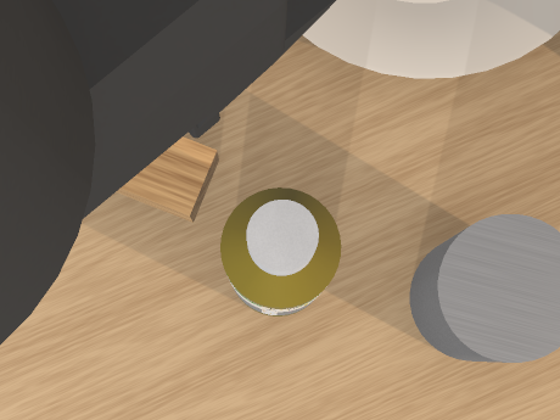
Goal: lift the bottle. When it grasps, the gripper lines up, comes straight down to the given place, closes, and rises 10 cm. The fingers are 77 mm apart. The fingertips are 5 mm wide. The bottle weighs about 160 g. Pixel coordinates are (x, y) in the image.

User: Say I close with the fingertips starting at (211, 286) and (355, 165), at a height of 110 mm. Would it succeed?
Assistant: Yes.
